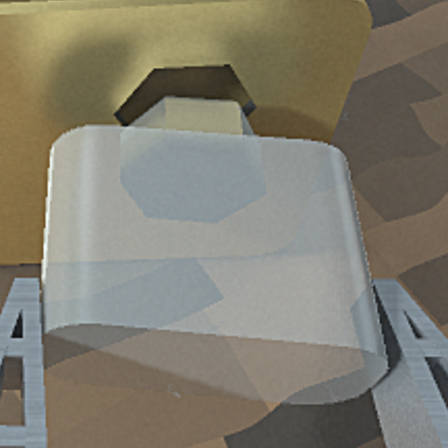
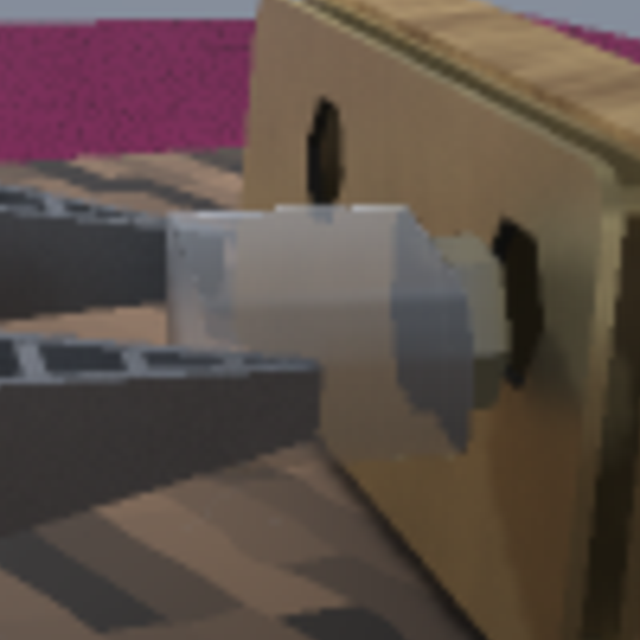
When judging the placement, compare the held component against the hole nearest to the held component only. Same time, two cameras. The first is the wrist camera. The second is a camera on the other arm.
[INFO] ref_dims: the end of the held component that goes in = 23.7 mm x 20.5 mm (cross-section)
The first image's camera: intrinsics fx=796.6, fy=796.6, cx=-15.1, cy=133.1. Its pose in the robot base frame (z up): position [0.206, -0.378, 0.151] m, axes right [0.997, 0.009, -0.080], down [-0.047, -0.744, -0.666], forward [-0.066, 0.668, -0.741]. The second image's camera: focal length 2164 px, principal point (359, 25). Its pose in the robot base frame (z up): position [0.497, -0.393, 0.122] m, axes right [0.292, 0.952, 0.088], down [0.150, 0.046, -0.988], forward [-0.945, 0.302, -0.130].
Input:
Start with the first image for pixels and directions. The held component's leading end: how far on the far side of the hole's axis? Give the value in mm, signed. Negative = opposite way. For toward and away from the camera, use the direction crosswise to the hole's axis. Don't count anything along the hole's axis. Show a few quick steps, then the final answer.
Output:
The first image: tip at (189, 134), hole at (184, 111)
The second image: tip at (488, 320), hole at (511, 301)
Let g be the gap along the axis, d the offset away from the first image's camera, and s the offset to the right in the first image
s ≈ 0.0 mm
In the first image it looks 4.1 mm out along the axis: 0.74 g + 0.67 d = 4.1
In the second image it looks 2.5 mm across the axis (down is positive): 1.0 d + 0.03 s = 2.5
Solving: g = 3.3 mm, d = 2.5 mm
=> 2.5

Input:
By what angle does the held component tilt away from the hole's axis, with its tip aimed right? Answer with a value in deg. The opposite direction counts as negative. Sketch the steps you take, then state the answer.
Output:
Tip at (189, 134)
30 mm back along its center line: (199, 294)
If it were straight, that would be at (222, 286)
The difference has a component of 24.6 px left
At about 6.91 px/mm, that's 24.6 / 6.91 = 3.6 mm
Its rear end leans asin(3.6 / 30) = 7° that way, so its tip points right
=> 7

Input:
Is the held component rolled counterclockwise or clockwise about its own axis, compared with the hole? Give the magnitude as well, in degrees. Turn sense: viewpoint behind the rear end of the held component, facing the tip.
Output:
Clockwise, 4 degrees

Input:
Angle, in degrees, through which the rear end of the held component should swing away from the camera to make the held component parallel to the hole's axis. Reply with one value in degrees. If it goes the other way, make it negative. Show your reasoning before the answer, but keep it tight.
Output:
Tip at (189, 134)
30 mm back along its center line: (199, 294)
If it were straight, that would be at (222, 286)
The difference has a component of 6.0 px away from the camera
At about 3.43 px/mm, that's 6.0 / 3.43 = 1.7 mm
Its rear end leans asin(1.7 / 30) = 3° that way, so its tip points towards the camera
=> -3
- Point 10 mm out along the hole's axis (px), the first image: (194, 155)
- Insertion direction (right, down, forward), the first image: [0.01, -0.74, 0.67]
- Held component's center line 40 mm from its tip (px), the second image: (193, 335)
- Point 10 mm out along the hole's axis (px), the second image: (441, 301)
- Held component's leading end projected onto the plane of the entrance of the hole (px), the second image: (510, 320)
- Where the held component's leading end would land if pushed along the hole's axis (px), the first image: (186, 120)
